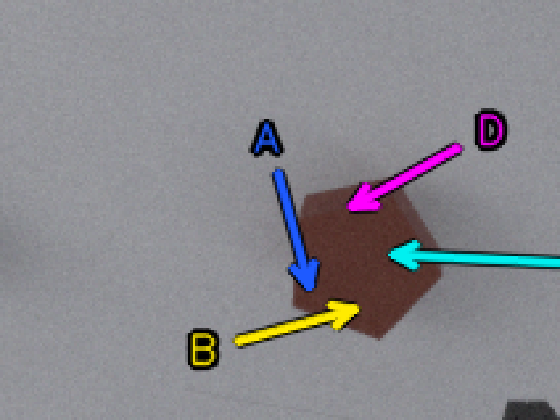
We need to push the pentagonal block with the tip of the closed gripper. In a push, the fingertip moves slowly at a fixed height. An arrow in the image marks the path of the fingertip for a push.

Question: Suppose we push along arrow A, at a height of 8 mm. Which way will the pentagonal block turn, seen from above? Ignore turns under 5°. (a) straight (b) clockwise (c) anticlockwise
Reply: c
